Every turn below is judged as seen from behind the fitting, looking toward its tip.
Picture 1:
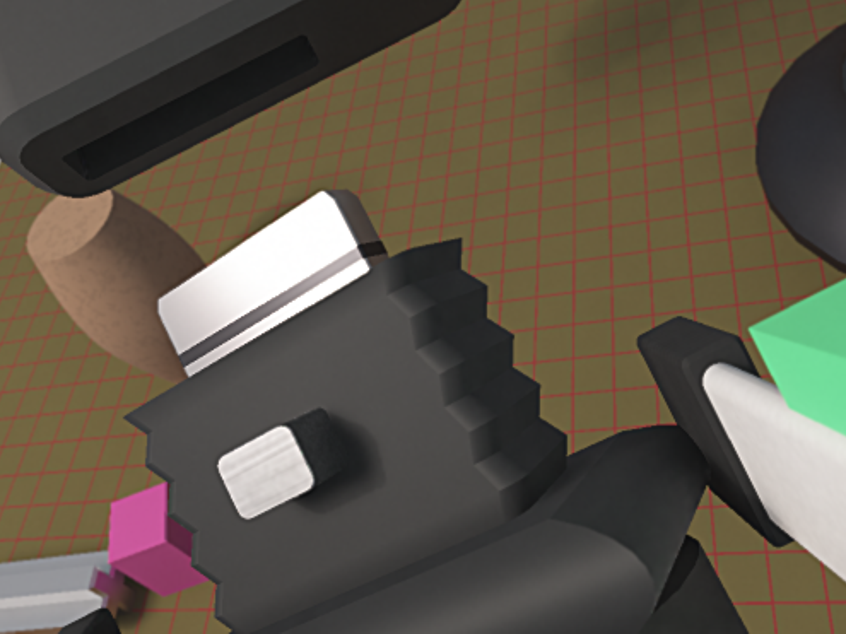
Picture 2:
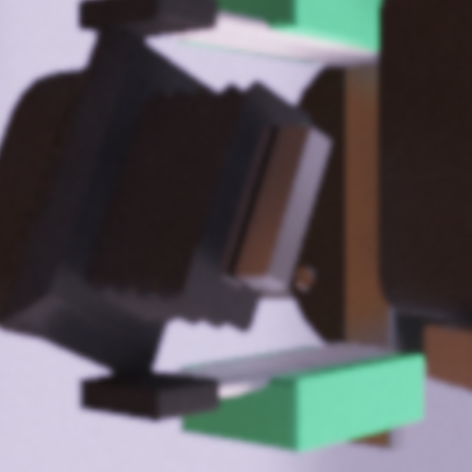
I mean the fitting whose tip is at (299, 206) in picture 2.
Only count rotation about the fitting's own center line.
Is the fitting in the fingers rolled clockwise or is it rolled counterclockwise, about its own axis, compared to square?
Counterclockwise
